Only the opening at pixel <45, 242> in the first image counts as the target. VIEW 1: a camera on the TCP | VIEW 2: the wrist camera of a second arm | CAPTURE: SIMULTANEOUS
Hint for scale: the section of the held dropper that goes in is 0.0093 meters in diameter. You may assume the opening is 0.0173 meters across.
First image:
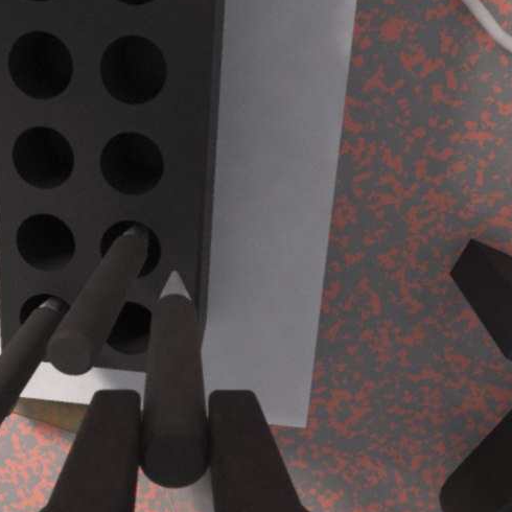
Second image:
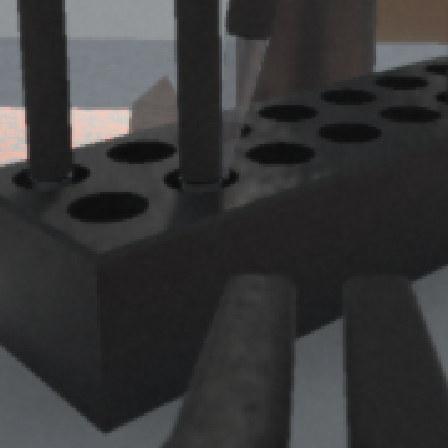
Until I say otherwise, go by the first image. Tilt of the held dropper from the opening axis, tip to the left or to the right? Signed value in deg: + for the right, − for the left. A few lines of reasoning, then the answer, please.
Tip at (174,274)
50 mm back along its center line: (174,344)
If it were straight, that would be at (141,369)
The difference has a component of 33.2 px to the right
At about 5.01 px/mm, that's 33.2 / 5.01 = 6.6 mm
Its rear end leans asin(6.6 / 50) = 8° that way, so its tip points to the left
Answer: -8
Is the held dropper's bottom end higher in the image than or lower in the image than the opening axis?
lower
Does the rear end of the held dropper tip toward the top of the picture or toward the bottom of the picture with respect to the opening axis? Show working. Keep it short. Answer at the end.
Tip at (174,274)
50 mm back along its center line: (174,344)
If it were straight, that would be at (141,369)
The difference has a component of 25.4 px toward the top of the picture
At about 4.49 px/mm, that's 25.4 / 4.49 = 5.7 mm
Its rear end leans asin(5.7 / 50) = 7° that way, so its tip points toward the bottom of the picture
Answer: up
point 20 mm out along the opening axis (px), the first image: (20,269)
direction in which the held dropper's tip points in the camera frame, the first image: [0.00, -0.21, 0.98]
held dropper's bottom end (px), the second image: (223,176)
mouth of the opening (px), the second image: (141,151)
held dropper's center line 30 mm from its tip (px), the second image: (246,43)
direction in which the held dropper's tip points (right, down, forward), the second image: [-0.18, 0.95, 0.24]
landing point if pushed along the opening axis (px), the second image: (223,198)
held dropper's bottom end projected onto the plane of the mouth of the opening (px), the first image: (177,267)
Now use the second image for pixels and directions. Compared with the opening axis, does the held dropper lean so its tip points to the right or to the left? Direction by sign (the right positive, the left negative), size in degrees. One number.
-10
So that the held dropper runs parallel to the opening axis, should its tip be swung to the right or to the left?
right
